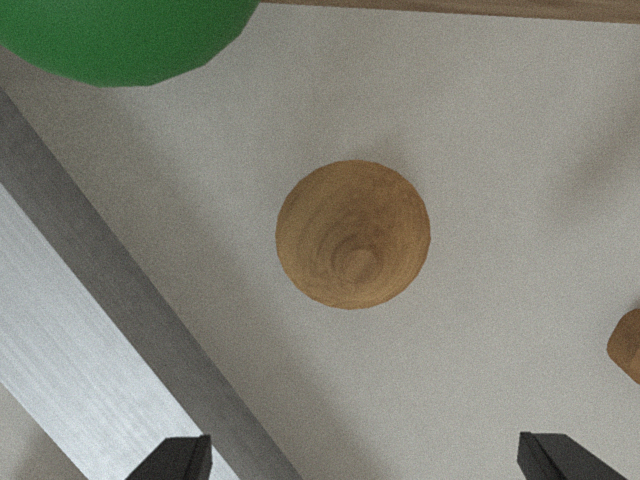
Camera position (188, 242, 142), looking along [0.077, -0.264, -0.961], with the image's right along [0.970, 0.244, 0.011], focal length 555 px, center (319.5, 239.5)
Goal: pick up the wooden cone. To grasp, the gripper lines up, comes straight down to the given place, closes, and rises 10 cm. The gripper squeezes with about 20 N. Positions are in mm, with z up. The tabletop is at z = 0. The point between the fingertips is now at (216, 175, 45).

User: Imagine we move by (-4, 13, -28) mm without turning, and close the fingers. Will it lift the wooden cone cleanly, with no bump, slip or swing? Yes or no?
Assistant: No
